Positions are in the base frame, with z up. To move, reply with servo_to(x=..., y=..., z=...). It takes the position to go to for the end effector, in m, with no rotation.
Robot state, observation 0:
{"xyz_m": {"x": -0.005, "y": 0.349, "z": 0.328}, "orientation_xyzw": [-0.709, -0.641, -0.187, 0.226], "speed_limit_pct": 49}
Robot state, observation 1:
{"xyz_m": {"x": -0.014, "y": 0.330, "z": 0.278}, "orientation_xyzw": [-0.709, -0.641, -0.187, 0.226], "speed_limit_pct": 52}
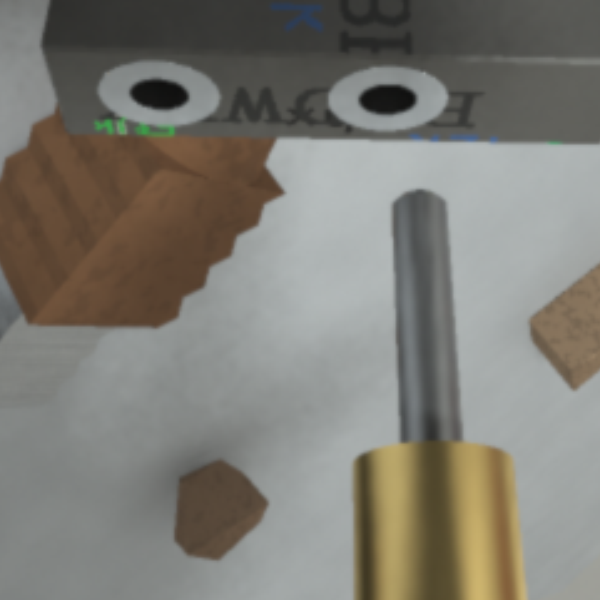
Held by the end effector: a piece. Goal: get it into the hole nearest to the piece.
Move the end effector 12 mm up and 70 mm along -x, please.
servo_to(x=-0.084, y=0.330, z=0.290)

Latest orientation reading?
[-0.709, -0.641, -0.187, 0.226]

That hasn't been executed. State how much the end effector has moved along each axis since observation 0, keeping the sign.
{"x": -0.009, "y": -0.019, "z": -0.050}
